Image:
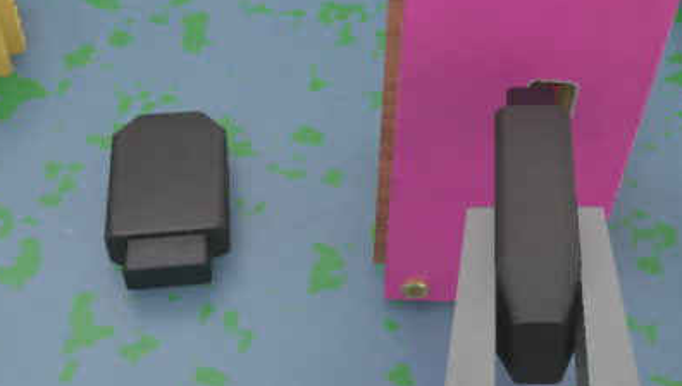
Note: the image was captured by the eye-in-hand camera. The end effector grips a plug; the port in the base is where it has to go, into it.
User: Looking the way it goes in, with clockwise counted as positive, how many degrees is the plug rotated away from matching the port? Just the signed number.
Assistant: -7.1

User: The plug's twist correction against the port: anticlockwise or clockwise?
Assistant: The twist correction is clockwise.

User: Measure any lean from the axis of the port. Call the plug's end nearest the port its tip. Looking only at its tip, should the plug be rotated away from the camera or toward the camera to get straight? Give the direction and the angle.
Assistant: Toward the camera, 2.1°

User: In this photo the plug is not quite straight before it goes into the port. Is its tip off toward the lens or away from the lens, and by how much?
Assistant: Away from the lens, 2.1°

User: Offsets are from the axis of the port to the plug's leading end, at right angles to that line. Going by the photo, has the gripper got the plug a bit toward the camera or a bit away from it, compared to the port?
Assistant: A bit toward the camera, 5.2 mm.

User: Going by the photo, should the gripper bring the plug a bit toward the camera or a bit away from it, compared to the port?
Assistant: A bit away from the camera, 5.2 mm.

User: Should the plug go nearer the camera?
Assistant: No

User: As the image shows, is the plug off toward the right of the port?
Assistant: No

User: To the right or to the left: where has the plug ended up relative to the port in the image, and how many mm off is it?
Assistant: To the left, 2.4 mm
